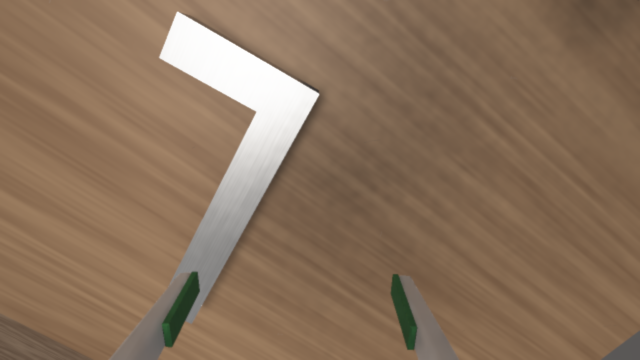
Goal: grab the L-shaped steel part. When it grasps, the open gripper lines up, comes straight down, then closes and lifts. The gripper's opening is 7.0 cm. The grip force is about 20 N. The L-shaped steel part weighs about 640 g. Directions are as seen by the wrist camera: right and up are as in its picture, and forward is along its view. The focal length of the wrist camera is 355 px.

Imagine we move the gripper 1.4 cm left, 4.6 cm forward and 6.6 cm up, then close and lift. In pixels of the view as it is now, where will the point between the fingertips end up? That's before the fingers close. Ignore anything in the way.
(273, 122)

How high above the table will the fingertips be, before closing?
1.8 cm

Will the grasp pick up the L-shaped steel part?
No

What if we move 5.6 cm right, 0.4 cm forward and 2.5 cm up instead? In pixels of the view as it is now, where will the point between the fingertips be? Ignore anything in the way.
(445, 212)

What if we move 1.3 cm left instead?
(260, 282)
